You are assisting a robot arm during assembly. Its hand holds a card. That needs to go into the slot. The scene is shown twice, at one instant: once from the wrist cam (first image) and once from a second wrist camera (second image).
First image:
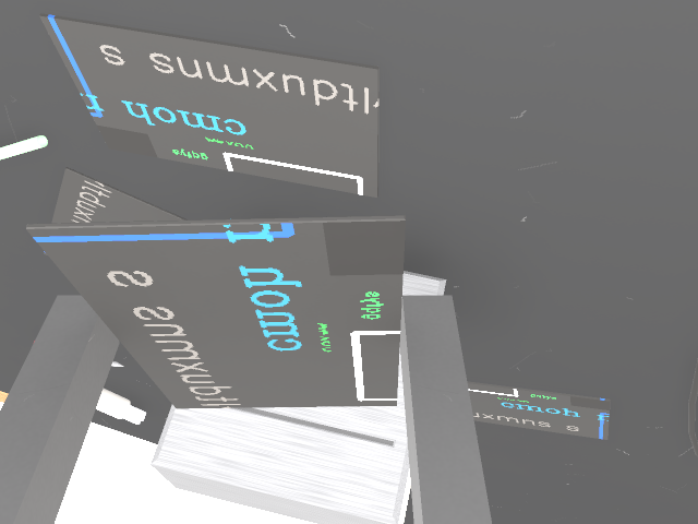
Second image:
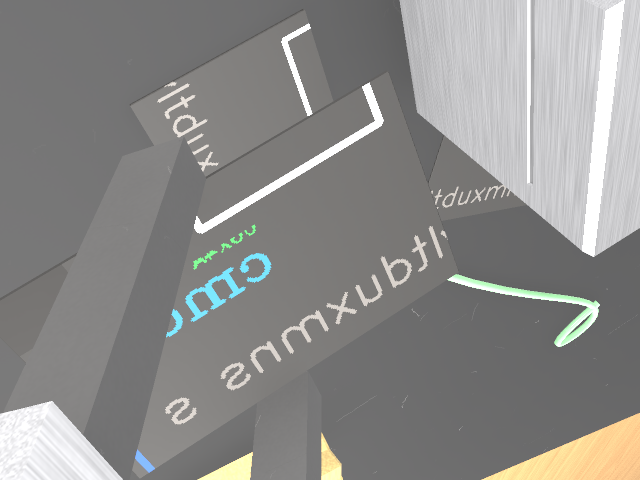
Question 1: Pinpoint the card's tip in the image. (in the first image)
(286, 405)
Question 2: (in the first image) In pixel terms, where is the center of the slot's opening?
(300, 421)
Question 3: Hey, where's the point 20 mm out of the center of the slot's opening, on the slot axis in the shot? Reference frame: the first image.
(295, 400)
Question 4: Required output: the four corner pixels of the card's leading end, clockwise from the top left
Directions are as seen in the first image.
(182, 405), (391, 402), (391, 406), (182, 408)
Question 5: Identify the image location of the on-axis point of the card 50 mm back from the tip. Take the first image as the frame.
(253, 323)
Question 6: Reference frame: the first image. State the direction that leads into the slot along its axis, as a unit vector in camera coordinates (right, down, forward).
[0.00, 0.47, 0.88]
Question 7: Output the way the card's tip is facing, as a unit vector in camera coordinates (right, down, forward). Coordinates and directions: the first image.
[0.04, 0.47, 0.88]
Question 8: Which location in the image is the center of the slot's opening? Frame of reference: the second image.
(530, 100)
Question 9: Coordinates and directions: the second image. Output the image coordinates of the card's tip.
(427, 181)
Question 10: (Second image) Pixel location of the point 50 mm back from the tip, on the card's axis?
(224, 307)
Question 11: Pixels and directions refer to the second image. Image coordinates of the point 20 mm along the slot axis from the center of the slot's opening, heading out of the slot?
(457, 142)
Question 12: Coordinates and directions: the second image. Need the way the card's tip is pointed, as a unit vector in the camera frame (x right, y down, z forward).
[0.84, -0.52, 0.13]
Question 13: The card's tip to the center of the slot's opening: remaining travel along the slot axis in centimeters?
3.17 cm
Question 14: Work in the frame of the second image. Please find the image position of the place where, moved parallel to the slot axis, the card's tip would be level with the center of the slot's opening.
(546, 112)
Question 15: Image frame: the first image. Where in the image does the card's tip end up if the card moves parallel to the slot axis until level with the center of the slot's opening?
(294, 438)
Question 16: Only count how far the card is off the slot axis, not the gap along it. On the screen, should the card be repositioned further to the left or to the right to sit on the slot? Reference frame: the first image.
It should be repositioned further to the right.
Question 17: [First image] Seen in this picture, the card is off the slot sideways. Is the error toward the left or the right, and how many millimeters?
Toward the left, 2.6 mm
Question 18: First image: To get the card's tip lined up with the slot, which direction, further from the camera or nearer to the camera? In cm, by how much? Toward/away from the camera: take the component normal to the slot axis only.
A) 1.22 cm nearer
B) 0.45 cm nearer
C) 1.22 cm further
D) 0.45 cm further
D
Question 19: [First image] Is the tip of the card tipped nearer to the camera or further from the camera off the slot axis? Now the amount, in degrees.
nearer, 1.2 degrees
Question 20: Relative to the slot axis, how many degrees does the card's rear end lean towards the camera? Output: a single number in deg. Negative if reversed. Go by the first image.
-1.2
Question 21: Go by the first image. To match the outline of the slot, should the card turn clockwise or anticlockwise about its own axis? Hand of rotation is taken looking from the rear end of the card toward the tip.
clockwise
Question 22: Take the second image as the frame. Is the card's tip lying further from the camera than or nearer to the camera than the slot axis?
nearer
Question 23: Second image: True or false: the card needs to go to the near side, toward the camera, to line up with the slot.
False
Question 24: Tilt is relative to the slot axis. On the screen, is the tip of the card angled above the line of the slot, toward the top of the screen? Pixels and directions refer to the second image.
Yes
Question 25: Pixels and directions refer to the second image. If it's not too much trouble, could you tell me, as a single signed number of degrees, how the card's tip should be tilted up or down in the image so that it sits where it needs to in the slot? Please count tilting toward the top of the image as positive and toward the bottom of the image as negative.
-1.7°
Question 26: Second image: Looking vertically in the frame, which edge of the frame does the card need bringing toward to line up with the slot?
The top edge
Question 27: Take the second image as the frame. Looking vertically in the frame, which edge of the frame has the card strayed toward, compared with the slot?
The bottom edge
